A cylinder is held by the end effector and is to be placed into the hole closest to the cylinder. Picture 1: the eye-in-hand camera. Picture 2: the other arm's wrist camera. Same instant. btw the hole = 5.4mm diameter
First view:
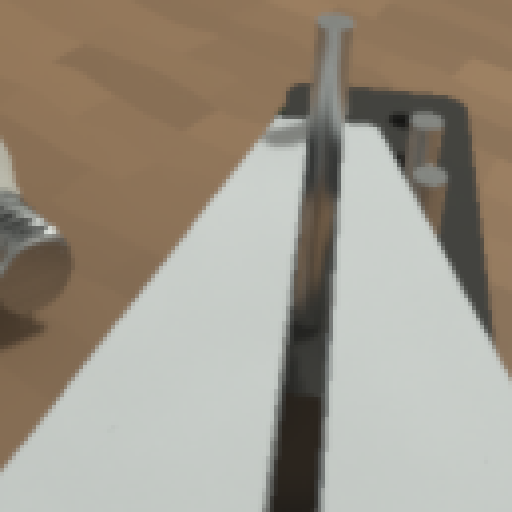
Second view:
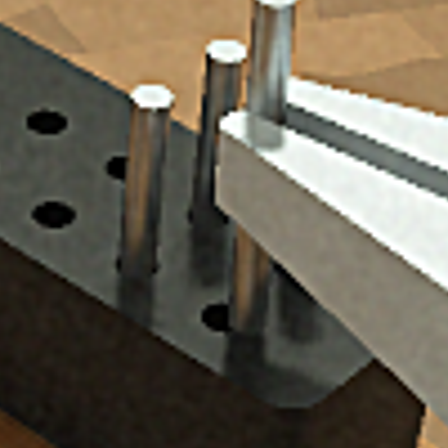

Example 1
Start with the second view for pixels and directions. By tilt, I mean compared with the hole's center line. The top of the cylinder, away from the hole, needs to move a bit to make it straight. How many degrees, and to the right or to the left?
2° to the right
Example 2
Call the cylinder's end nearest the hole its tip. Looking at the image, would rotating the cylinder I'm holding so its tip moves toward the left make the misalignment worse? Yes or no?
No
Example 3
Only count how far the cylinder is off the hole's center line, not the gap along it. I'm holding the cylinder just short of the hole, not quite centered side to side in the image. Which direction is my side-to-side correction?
Leftward.
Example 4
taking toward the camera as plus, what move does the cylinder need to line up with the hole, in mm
-2 mm
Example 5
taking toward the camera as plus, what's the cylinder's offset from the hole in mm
+2 mm
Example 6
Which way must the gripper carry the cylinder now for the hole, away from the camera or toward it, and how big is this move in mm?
Away from the camera, 2 mm.
